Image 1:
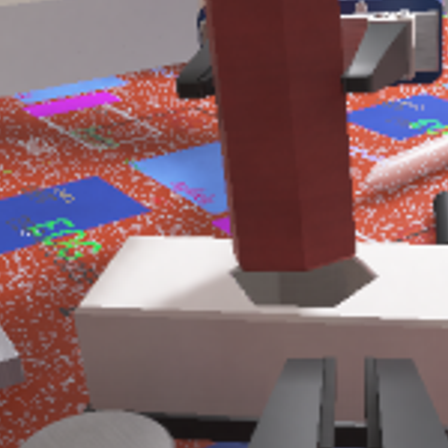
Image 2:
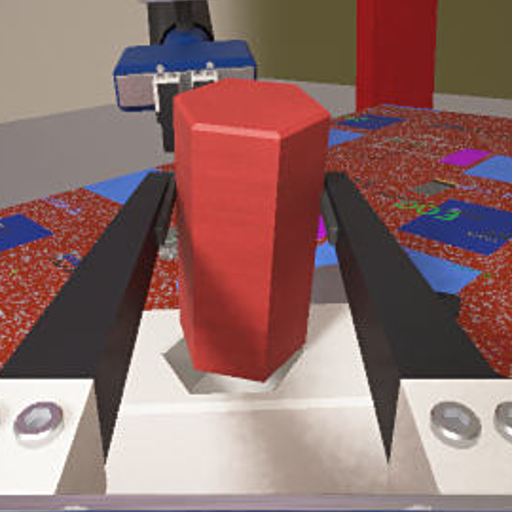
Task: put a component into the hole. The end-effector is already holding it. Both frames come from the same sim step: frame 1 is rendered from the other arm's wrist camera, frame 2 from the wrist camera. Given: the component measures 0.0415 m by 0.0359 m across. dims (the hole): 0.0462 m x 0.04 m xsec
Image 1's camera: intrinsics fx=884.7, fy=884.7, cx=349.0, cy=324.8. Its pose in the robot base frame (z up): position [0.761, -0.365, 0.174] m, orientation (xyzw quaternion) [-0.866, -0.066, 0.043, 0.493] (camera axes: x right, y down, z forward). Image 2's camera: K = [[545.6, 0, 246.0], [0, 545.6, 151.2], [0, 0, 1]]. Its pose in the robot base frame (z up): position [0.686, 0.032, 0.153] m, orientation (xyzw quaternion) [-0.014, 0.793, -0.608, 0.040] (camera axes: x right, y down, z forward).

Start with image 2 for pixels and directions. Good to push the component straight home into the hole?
No. Swing the component's top 4° to the left and 12° further from the camera, pivoting on its tip. Roll it 11° anticlockwise, as seen from its top. Move the component 2.7 mm to the left. Then slide it straight in.
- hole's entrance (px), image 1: [302, 274]
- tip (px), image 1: [293, 257]
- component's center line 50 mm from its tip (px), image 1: [278, 93]
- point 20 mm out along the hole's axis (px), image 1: [300, 215]
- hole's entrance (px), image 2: [233, 348]
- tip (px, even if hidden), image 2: [241, 334]
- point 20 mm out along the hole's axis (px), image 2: [230, 293]
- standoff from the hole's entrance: 5.6 mm
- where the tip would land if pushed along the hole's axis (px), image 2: [242, 349]
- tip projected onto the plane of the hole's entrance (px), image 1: [294, 273]
